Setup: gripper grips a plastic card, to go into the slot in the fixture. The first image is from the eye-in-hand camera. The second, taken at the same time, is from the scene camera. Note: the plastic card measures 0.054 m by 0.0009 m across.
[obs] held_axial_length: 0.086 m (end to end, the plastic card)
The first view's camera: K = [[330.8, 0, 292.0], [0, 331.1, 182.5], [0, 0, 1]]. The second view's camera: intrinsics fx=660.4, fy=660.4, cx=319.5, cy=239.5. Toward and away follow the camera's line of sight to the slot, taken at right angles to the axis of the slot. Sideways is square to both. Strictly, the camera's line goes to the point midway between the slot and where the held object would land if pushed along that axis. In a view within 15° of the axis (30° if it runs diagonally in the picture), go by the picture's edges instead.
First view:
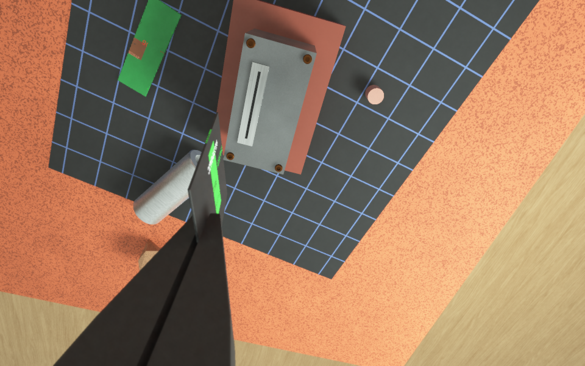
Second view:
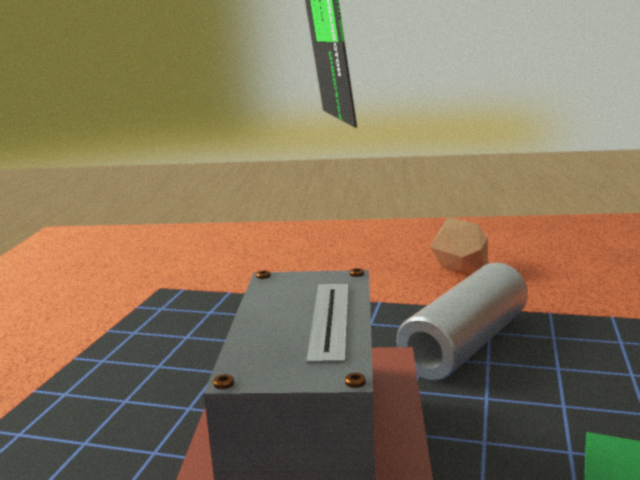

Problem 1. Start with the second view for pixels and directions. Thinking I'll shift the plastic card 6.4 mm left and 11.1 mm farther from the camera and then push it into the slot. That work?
No. That move goes the wrong way. Swing the plastic card's tail end 7° right, pivoting on its tip. Turn it 14° clockwise, as seen from its tail end. Shift the plastic card 6.4 mm left and 11.1 mm closer to the camera. Then slide it straight in.
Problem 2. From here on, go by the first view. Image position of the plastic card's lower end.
(222, 155)
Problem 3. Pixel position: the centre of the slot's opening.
(252, 106)
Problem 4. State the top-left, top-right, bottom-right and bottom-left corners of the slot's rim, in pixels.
(258, 71), (260, 72), (247, 138), (244, 137)
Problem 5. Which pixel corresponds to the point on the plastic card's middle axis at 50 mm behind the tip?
(211, 200)
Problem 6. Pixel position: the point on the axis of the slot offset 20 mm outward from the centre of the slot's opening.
(248, 114)
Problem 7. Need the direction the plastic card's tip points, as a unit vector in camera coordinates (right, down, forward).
[-0.08, -0.49, 0.87]
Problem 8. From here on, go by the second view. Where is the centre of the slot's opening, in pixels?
(329, 317)
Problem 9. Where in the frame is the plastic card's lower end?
(338, 118)
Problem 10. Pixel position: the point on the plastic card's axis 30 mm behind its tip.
(325, 33)
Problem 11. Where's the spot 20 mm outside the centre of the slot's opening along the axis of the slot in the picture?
(327, 269)
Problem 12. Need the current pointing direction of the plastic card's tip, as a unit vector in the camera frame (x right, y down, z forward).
[0.16, 0.93, 0.32]
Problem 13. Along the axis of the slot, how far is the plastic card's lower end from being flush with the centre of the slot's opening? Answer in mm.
74.1 mm
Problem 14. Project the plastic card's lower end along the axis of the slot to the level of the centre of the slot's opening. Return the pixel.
(345, 304)
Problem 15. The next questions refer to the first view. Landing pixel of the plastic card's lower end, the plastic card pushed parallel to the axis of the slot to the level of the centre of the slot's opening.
(242, 118)
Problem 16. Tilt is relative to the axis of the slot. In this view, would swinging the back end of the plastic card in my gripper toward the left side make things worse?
No
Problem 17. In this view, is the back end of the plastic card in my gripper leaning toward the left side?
No
